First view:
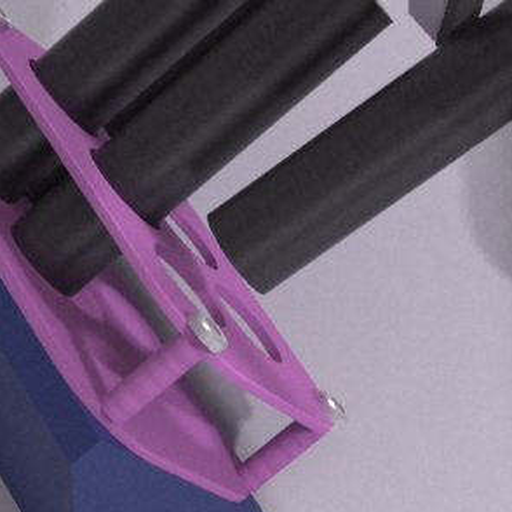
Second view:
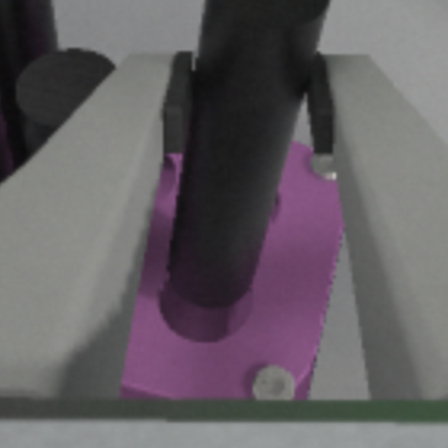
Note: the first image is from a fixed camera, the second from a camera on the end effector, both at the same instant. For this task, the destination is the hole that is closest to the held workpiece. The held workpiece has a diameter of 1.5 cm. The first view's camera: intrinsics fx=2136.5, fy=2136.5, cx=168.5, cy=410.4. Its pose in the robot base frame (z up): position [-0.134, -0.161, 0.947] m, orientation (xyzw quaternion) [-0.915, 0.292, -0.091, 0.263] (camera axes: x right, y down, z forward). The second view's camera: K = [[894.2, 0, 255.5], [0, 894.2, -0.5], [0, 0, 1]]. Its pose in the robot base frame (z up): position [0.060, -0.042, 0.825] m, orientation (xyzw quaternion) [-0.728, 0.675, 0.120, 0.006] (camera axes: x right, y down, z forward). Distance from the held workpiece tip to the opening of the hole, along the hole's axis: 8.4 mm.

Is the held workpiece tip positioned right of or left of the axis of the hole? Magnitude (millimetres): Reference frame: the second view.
0.8 mm right
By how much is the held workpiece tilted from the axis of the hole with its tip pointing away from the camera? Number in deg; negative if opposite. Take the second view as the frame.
1
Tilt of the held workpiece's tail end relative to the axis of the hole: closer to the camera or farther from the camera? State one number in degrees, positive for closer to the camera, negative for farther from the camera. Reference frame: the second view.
1
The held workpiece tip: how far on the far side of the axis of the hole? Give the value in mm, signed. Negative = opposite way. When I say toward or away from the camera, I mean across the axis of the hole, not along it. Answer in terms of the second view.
0.9
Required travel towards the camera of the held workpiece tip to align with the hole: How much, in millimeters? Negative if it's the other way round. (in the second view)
0.9
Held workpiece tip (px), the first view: [236, 254]
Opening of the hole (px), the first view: [190, 285]
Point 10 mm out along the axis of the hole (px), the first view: [240, 243]
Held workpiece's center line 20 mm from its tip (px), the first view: [343, 177]
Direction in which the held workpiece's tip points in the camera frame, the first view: [-0.79, 0.55, 0.26]
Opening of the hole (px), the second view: [205, 297]
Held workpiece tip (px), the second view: [211, 267]
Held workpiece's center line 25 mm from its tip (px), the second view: [228, 181]
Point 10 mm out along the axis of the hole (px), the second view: [206, 266]
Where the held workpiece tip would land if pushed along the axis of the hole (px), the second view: [210, 292]
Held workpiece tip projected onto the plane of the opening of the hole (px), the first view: [194, 289]
